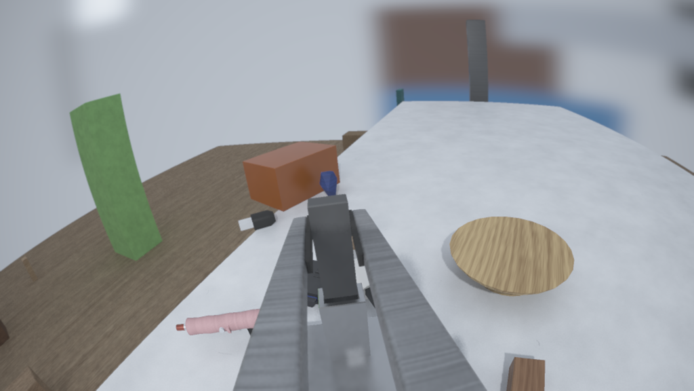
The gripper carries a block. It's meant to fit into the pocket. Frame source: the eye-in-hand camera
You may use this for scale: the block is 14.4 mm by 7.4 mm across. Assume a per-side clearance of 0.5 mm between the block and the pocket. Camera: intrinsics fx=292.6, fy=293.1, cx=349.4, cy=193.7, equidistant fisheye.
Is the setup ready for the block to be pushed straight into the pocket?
Yes. It's lined up and straight, so slide it straight in.
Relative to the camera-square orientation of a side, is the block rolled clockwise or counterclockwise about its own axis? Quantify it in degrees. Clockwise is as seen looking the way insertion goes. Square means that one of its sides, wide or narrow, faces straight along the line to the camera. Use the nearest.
clockwise, 1°
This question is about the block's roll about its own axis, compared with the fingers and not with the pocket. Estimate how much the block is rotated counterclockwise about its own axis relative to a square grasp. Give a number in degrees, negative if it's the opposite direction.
0
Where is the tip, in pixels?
(340, 292)
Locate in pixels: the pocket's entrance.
(340, 294)
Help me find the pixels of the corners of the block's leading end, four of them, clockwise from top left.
(324, 289), (354, 285), (356, 294), (325, 299)
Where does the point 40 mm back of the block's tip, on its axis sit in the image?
(328, 210)
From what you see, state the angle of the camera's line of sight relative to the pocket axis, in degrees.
47°
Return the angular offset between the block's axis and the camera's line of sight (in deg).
48°
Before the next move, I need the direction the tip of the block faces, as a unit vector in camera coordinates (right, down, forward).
[0.09, 0.91, 0.40]
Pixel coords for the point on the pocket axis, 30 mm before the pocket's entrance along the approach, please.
(332, 237)
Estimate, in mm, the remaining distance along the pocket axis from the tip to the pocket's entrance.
1.8 mm
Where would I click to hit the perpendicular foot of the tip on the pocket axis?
(340, 292)
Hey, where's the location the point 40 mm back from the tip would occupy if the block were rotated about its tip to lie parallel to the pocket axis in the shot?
(328, 210)
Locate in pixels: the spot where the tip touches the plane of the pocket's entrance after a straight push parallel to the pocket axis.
(340, 294)
